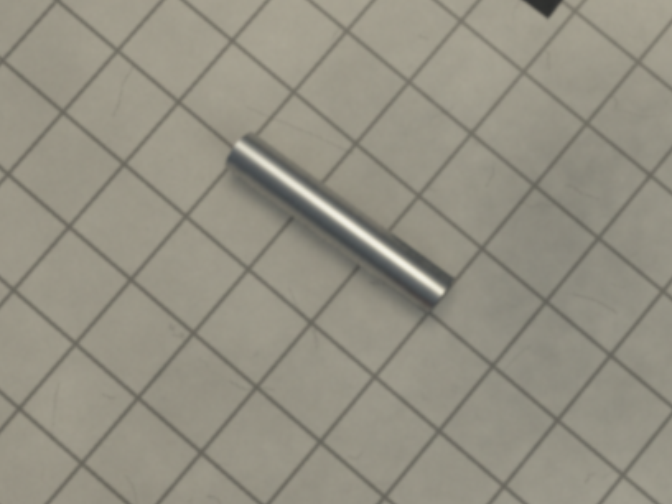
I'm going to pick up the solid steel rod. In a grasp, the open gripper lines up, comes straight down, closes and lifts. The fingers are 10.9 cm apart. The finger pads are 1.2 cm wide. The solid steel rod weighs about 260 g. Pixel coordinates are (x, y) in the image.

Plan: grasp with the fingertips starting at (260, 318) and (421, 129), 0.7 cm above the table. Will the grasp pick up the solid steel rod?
Yes.
